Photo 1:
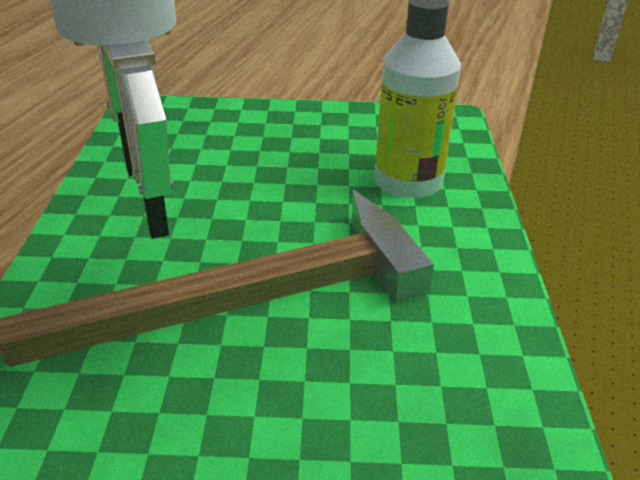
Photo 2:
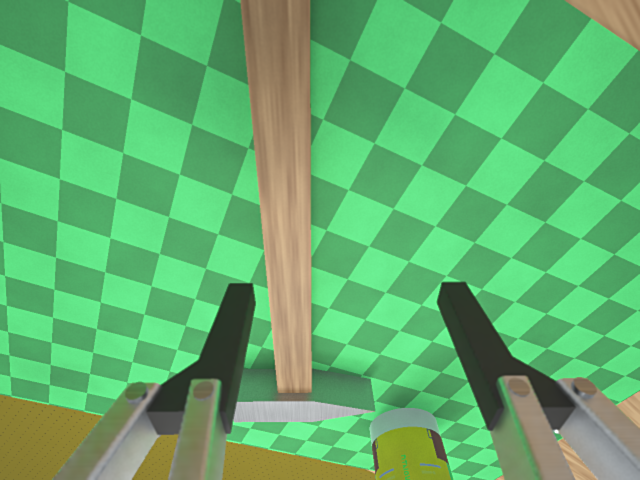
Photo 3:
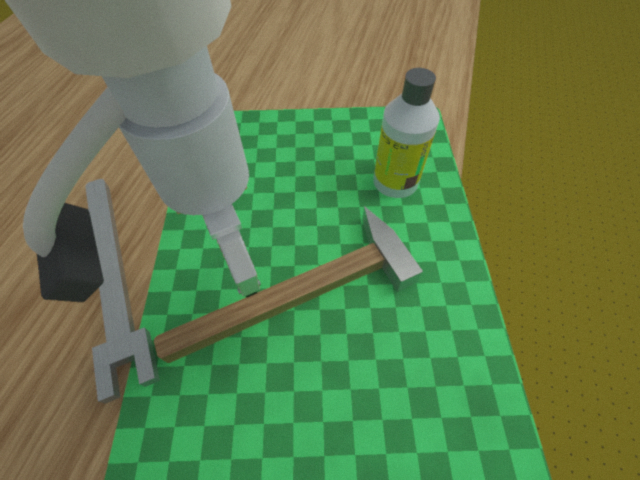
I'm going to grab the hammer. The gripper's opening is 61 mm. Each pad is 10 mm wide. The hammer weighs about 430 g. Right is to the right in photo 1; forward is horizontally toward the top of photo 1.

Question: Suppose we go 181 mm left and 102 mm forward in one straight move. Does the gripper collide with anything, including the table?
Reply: No.
